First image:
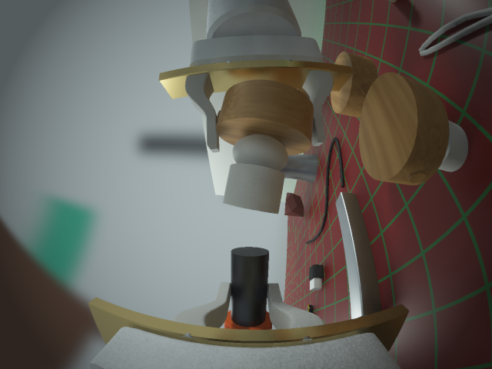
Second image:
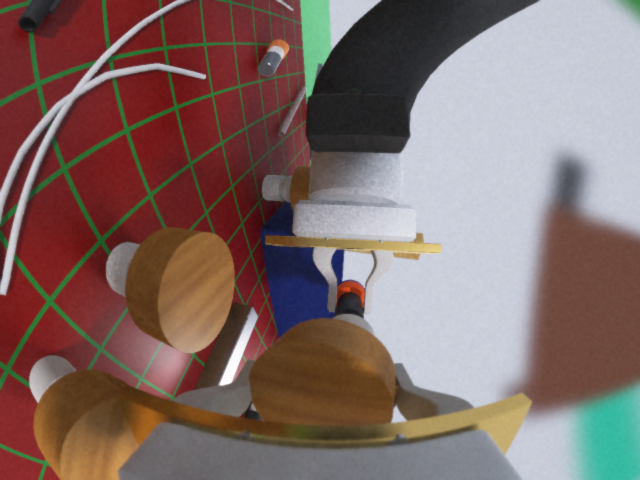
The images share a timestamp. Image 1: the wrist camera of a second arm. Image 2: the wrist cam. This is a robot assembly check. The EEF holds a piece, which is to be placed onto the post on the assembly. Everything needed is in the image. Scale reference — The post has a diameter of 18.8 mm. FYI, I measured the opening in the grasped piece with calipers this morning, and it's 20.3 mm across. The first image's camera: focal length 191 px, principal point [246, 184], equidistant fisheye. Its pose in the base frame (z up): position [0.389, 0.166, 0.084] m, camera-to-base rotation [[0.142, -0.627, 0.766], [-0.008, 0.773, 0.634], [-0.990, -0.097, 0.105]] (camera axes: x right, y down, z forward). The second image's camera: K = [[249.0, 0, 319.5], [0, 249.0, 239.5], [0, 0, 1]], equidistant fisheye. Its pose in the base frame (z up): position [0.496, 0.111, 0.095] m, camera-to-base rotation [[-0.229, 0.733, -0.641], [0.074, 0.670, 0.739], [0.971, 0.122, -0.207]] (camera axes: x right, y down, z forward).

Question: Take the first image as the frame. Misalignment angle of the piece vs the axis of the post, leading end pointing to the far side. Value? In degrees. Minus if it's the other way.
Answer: -1
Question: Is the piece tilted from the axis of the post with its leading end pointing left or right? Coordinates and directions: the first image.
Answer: Left
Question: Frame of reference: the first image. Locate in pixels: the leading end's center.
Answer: [250, 208]
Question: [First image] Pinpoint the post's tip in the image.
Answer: [250, 251]
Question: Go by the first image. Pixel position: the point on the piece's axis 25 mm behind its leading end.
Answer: [259, 159]
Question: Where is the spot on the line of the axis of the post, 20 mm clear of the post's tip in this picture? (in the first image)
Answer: [251, 211]
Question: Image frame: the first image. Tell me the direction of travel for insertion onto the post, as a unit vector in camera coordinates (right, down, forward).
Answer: [-0.02, 1.00, -0.09]
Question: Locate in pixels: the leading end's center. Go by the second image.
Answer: [348, 338]
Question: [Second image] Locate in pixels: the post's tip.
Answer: [348, 323]
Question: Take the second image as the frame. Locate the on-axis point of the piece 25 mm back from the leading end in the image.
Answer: [337, 362]
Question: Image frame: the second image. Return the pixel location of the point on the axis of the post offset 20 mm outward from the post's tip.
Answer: [348, 337]
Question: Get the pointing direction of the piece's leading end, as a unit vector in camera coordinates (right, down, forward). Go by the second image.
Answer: [0.29, -0.05, 0.96]
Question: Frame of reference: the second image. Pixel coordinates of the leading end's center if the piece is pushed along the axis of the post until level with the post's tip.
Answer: [349, 323]
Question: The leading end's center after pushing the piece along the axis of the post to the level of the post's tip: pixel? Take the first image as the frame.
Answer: [249, 251]
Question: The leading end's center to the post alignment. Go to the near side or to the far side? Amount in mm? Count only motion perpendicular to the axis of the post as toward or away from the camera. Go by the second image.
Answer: 0 mm
